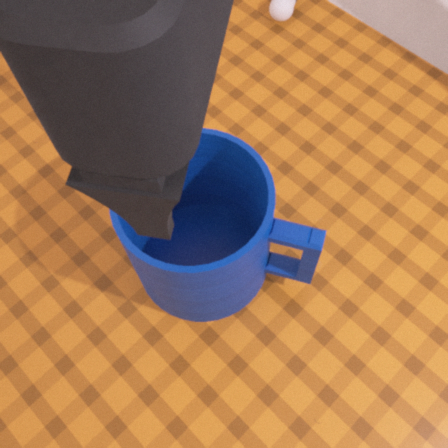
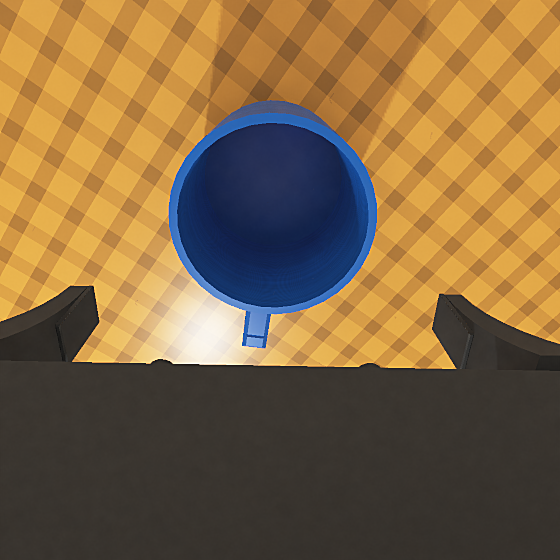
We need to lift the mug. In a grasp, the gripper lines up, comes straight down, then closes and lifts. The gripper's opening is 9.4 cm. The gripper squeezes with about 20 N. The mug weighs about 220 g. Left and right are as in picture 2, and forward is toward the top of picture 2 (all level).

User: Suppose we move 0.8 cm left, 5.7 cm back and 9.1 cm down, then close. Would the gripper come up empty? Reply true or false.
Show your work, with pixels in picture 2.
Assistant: Open fingertips: (164, 318) and (346, 322)
Their height above the table: 5.6 cm
Way in: clear.
The fingers overlap it by 1.5 cm from their tips.
Width at the pads: 1.2 cm
Once gripped, the pads press on it head-on.
Weight: about 220 g
Center of mass: (271, 205), 5.6 cm horizontally from the middle of where it's gripped
The pads can hold that.
Answer: false

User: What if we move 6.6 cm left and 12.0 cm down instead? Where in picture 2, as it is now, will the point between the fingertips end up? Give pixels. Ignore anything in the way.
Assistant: (144, 198)

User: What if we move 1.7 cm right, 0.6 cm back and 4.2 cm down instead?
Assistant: (314, 267)

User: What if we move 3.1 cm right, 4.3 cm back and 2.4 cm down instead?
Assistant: (354, 379)

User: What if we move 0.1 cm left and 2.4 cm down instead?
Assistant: (265, 272)

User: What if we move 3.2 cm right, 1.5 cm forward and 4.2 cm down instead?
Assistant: (359, 211)

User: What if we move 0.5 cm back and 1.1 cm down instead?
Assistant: (268, 304)

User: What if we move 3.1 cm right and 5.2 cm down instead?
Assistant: (348, 242)

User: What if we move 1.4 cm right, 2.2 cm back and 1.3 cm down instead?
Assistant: (311, 347)
